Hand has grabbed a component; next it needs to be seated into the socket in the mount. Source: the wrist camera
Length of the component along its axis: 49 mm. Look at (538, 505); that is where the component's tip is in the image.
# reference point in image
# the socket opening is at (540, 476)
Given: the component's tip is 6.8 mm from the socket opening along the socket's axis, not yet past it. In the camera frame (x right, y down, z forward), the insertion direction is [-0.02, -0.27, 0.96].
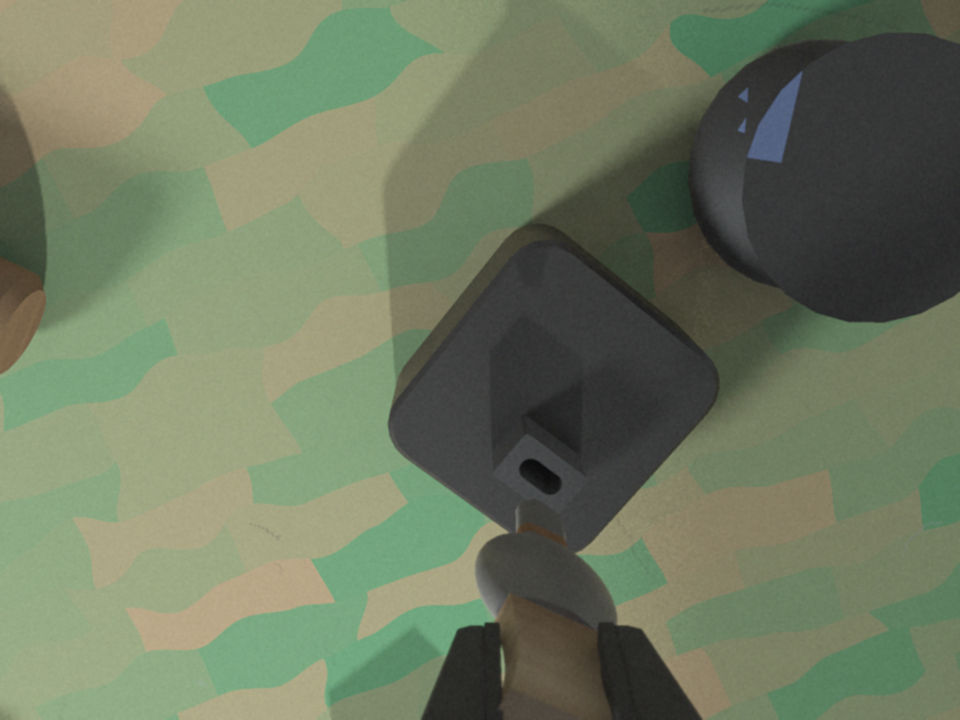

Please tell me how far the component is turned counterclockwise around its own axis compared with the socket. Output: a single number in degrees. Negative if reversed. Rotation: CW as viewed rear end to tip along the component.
13
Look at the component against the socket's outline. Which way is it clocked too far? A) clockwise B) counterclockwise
B
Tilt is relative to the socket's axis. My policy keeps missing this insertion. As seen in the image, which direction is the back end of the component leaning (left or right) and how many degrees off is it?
Left, 2 degrees
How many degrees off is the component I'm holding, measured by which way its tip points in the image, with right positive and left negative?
2°
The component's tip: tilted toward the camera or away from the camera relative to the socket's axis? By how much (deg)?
1° away
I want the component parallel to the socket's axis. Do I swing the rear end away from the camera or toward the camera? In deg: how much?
1° away
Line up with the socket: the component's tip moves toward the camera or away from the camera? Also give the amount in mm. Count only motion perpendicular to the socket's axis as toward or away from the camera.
1 mm toward
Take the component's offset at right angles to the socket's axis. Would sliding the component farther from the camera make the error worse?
Yes
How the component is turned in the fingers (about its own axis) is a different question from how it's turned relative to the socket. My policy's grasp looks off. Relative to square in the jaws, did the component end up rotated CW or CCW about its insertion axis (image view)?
CW
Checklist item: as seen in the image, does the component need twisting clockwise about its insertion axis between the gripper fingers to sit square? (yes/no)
No
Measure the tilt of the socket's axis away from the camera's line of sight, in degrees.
24
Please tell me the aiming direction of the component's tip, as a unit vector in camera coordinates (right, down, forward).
[0.03, -0.26, 0.97]
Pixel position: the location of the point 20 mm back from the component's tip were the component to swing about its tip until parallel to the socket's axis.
(551, 576)
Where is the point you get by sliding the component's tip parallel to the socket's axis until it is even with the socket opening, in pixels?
(535, 485)
